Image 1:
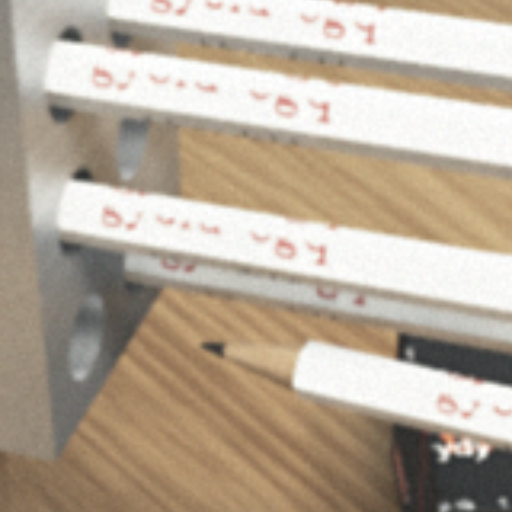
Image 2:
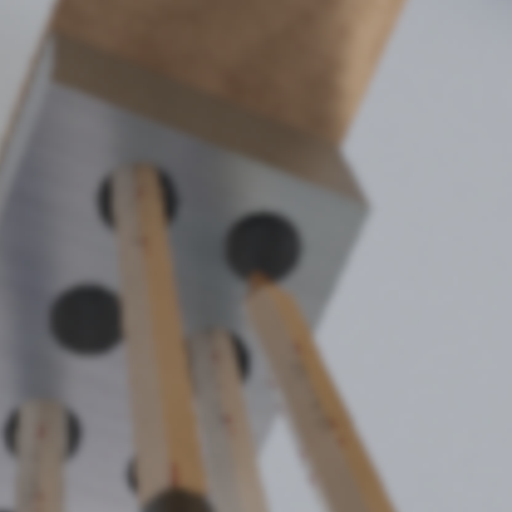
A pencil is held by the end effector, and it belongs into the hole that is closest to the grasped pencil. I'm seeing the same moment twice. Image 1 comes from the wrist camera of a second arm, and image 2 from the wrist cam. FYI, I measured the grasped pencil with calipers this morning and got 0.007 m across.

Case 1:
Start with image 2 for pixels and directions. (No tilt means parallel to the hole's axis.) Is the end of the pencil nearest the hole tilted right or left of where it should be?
left
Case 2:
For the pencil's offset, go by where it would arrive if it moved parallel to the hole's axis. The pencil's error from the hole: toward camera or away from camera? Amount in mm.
Toward camera, 2.2 mm.
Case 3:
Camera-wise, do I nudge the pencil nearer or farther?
farther
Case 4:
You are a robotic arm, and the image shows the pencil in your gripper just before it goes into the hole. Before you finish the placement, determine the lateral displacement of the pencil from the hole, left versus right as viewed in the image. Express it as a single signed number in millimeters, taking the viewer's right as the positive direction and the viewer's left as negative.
-2.2 mm
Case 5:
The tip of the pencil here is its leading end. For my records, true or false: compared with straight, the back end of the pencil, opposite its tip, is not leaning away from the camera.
False
